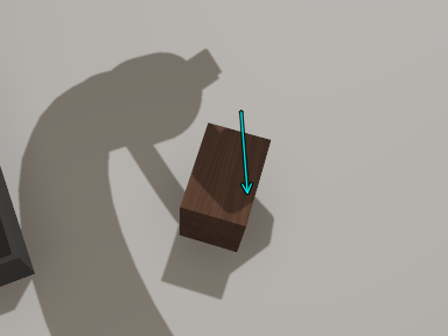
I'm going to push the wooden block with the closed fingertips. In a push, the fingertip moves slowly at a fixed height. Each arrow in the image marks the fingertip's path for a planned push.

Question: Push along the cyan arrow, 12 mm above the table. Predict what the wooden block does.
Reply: It slides, and turns clockwise by about 25° (seen from above).
